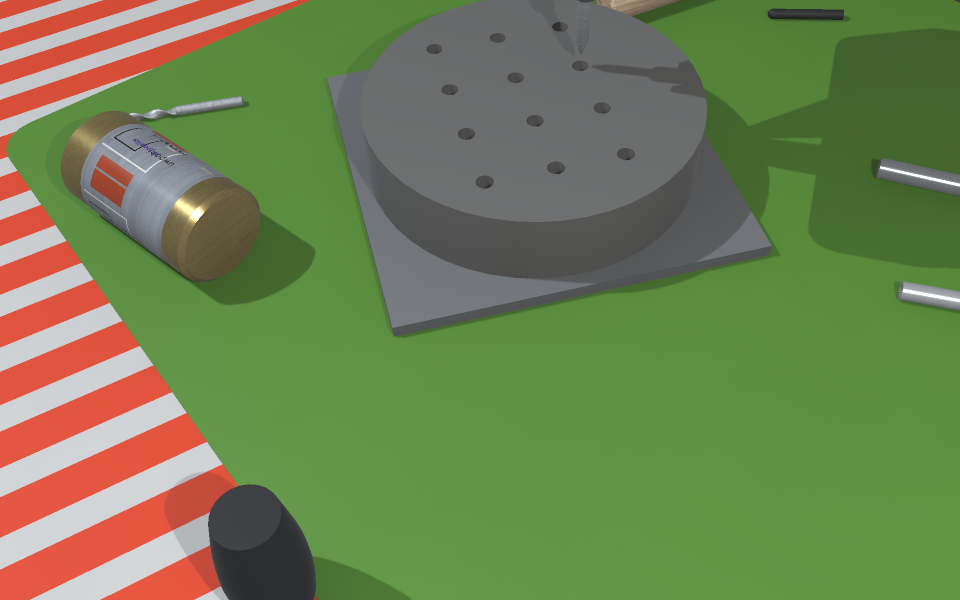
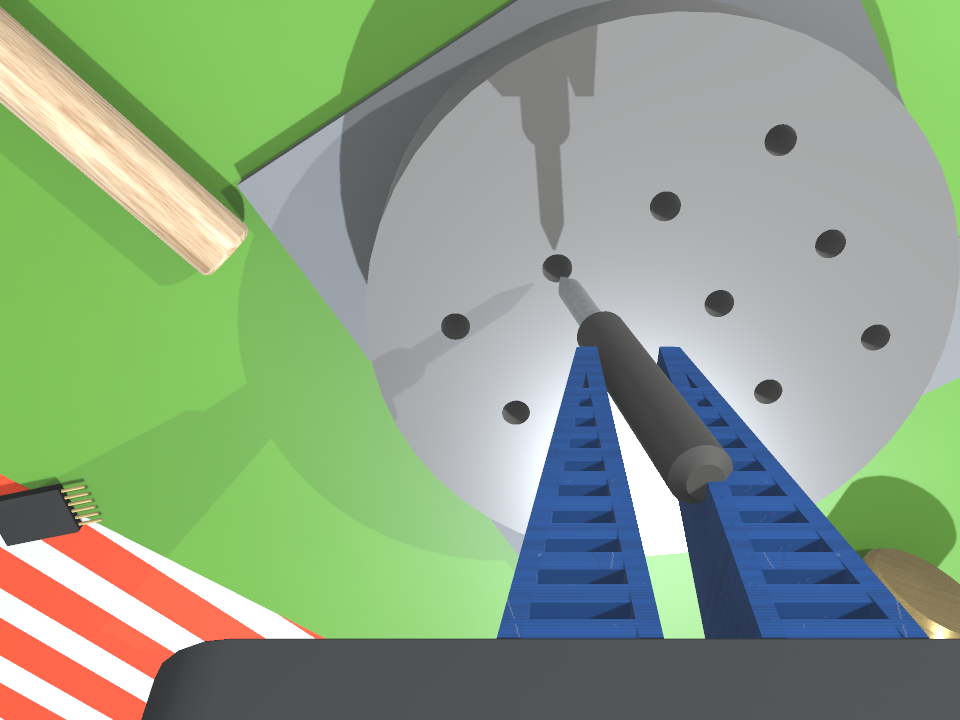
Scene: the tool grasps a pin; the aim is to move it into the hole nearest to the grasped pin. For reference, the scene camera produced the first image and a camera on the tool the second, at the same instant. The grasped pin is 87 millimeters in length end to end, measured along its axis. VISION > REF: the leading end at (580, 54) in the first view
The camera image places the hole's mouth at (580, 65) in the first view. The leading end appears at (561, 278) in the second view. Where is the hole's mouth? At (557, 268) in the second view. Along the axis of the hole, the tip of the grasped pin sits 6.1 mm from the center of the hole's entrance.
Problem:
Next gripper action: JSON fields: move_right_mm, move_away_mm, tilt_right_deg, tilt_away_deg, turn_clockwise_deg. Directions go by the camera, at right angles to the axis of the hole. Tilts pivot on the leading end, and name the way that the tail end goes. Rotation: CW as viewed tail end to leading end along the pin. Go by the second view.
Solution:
{"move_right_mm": -0.5, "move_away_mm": -0.1, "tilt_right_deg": -9, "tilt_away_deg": 0, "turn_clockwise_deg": 0}
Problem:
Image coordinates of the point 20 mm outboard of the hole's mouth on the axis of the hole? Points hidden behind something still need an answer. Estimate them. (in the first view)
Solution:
(583, 25)
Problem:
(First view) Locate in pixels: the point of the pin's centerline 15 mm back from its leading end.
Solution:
(582, 27)
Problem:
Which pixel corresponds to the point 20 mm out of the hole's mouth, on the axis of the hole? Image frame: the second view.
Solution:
(564, 302)
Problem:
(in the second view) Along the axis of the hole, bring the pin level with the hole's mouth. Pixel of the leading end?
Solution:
(559, 268)
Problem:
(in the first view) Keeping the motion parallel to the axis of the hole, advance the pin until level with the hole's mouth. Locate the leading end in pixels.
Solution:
(579, 66)
